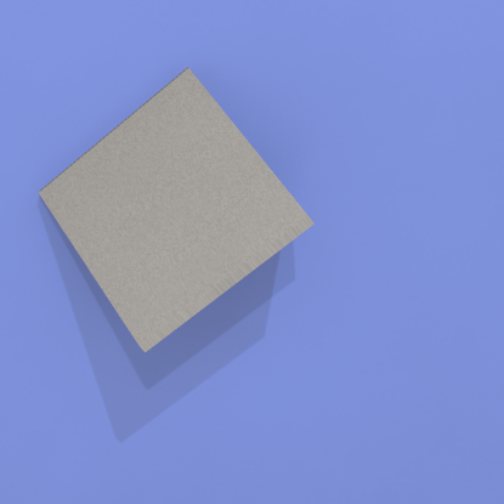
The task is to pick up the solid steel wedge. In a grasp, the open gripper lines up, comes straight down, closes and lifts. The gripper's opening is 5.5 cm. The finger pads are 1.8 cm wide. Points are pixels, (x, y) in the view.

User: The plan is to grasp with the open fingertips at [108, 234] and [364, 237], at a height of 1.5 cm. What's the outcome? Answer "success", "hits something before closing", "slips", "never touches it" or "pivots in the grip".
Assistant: hits something before closing
